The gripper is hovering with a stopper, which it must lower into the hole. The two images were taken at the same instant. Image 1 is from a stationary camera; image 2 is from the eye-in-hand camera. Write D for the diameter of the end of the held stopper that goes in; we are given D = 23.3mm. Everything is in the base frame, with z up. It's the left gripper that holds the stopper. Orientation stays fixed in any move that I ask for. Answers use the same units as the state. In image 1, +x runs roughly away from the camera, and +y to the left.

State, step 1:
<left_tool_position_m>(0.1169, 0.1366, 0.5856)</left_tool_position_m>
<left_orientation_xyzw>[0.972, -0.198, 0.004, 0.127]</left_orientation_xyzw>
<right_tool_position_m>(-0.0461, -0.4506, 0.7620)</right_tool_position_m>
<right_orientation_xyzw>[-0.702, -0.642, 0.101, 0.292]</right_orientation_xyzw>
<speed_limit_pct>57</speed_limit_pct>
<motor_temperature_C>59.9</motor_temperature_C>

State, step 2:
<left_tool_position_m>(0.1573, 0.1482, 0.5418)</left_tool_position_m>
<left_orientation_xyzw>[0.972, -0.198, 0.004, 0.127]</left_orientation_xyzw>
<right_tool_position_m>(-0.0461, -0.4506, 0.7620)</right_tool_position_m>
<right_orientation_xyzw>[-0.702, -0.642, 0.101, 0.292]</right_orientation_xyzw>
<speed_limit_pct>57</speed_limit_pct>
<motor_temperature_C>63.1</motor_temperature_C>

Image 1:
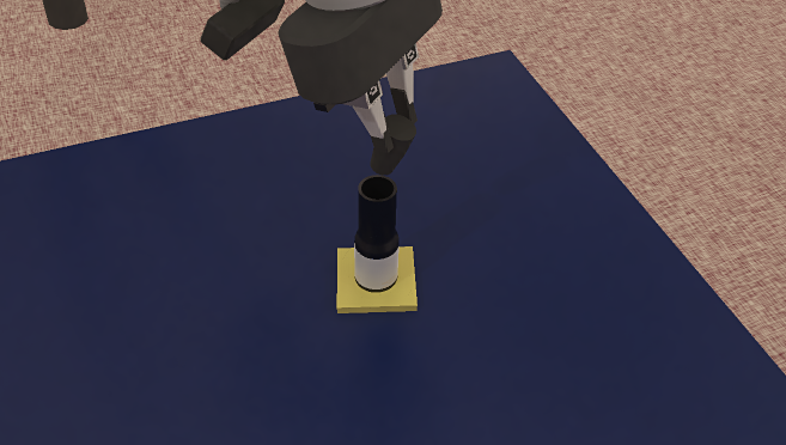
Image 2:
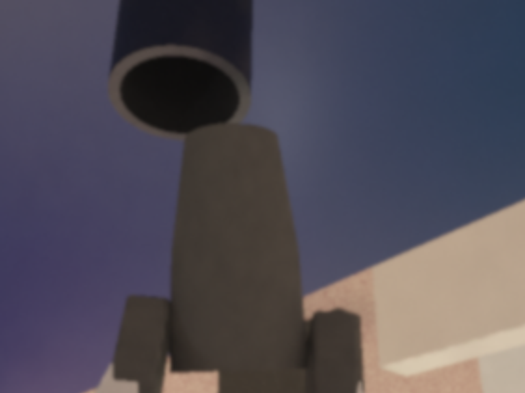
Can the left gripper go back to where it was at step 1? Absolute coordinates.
(0.1169, 0.1366, 0.5856)
